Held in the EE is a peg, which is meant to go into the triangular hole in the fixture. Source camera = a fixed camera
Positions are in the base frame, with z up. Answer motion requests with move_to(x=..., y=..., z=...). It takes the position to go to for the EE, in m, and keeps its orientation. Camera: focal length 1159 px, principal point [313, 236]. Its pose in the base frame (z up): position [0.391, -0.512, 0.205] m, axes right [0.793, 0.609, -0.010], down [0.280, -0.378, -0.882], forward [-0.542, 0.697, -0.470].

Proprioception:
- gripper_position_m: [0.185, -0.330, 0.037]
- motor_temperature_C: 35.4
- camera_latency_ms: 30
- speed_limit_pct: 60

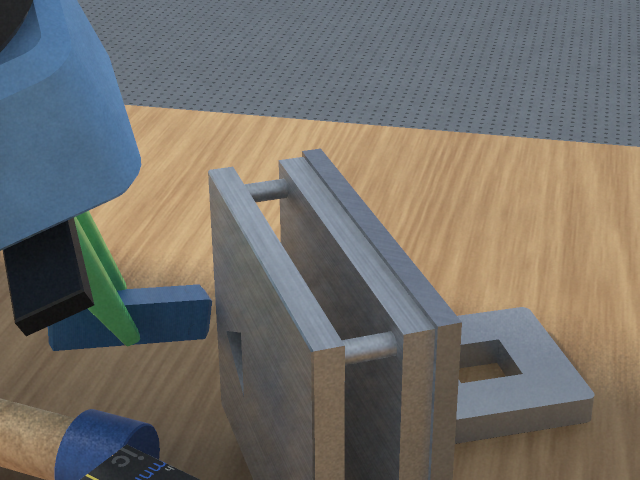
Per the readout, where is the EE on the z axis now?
0.037 m

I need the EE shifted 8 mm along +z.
move_to(x=0.185, y=-0.330, z=0.045)
